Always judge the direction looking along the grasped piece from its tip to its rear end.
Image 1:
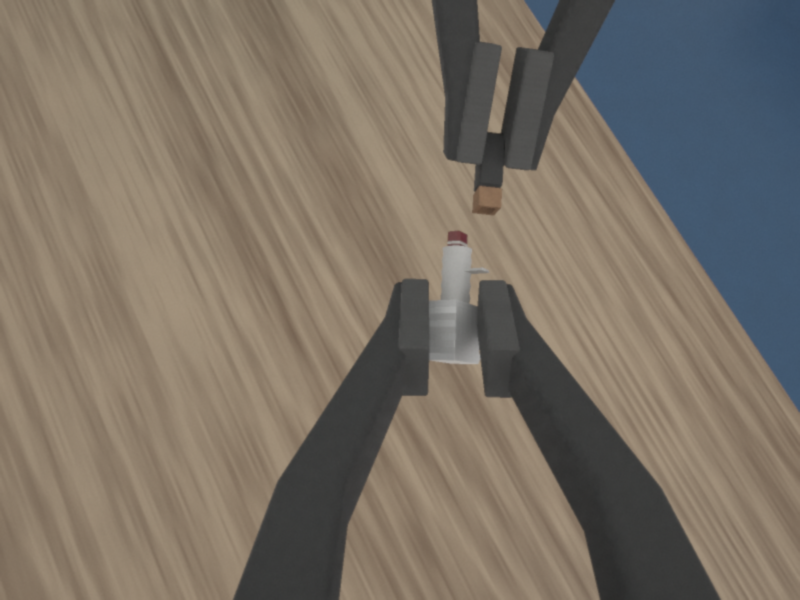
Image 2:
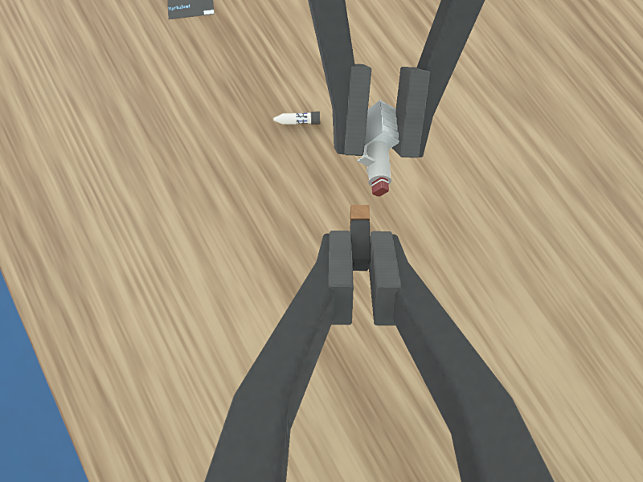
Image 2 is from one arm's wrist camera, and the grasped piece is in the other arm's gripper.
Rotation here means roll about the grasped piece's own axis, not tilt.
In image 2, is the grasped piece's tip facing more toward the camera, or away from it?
toward

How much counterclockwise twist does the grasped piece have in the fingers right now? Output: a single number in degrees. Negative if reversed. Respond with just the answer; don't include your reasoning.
-31
